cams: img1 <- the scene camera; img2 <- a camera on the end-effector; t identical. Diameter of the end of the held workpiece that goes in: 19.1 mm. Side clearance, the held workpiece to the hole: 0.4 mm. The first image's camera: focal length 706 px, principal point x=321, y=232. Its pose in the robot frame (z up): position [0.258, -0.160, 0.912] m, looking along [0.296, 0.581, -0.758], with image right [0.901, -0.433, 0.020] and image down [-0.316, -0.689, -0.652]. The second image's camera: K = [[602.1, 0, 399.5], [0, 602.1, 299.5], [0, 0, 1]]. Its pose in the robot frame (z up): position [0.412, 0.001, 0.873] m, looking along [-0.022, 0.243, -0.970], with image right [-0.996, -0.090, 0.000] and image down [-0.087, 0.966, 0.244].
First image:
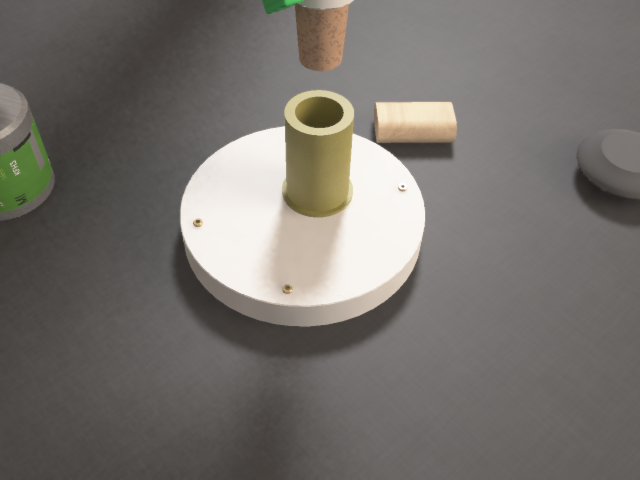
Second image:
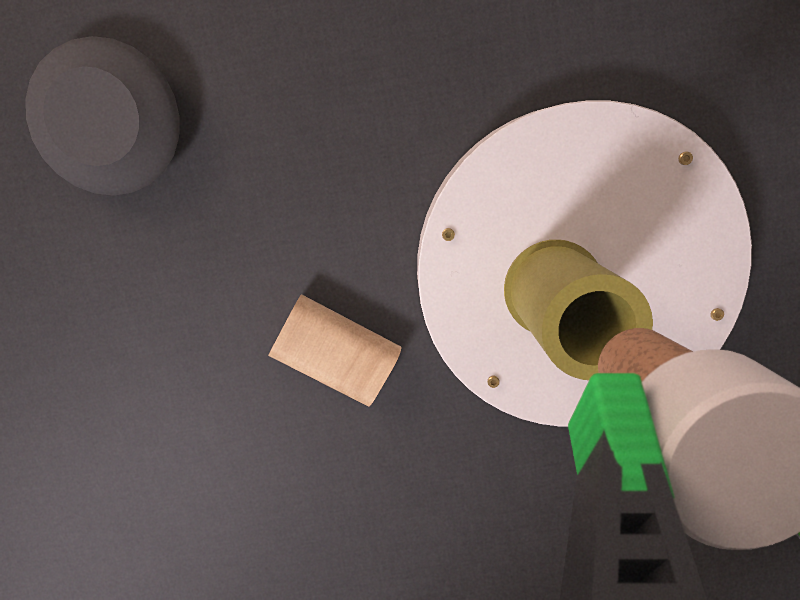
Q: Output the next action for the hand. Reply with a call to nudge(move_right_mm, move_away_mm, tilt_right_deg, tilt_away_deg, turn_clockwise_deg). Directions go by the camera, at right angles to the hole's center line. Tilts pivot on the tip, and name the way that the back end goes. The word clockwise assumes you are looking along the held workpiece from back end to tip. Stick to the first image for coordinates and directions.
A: nudge(0.0, 0.0, 0, 0, 0)
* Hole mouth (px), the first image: x=319, y=112
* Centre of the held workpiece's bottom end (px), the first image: x=320, y=58
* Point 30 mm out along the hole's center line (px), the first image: x=320, y=49
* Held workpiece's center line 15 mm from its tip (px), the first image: x=321, y=23
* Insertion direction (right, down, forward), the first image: [-0.02, 0.65, 0.76]
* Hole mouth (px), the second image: x=597, y=328
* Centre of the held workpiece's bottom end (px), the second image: x=636, y=364
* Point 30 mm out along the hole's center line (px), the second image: x=643, y=370
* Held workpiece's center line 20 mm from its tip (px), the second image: x=677, y=402
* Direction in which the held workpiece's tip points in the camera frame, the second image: [0.00, -0.24, 0.97]
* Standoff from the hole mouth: 26 mm
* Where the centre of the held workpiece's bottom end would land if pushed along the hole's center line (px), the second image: x=597, y=328
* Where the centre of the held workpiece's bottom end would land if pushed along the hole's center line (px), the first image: x=319, y=112
